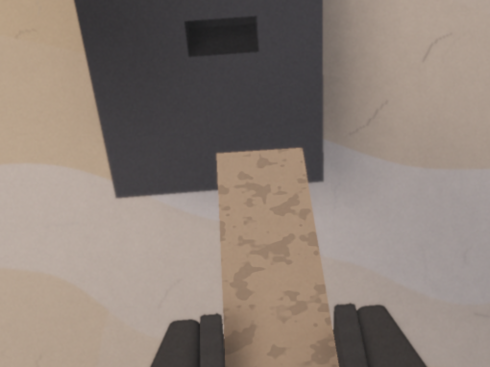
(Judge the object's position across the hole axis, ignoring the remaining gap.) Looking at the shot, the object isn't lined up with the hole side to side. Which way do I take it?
Left

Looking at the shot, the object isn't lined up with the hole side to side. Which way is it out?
Right

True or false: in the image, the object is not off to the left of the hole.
True
